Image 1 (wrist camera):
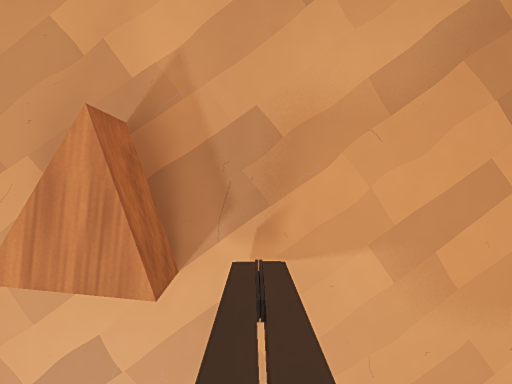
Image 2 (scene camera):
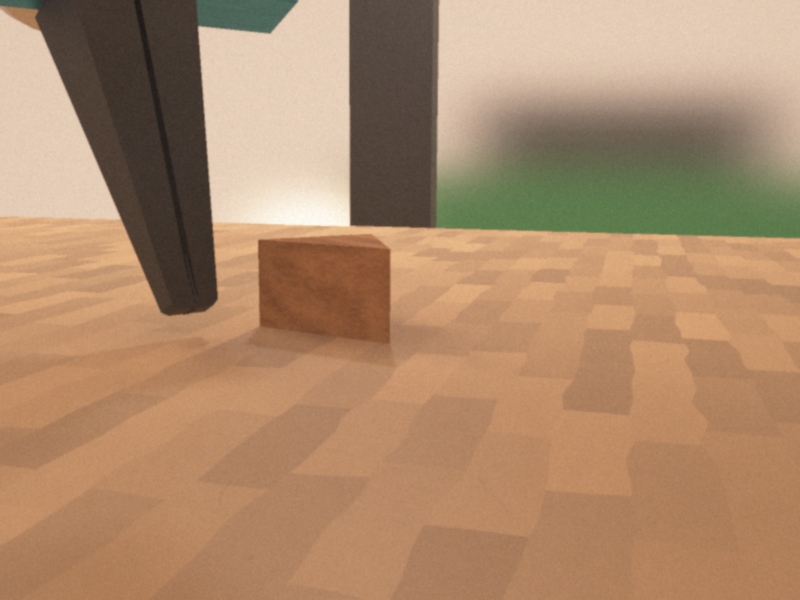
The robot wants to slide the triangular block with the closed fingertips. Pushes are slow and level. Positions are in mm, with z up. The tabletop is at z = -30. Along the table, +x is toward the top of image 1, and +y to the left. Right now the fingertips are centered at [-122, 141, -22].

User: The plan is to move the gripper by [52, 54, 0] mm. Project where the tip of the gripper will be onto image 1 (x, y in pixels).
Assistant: [78, 98]

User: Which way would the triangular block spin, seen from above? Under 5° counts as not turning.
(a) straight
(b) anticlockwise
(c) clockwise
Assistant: b

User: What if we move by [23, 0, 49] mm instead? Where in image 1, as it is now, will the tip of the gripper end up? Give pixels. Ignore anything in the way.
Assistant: [267, 207]
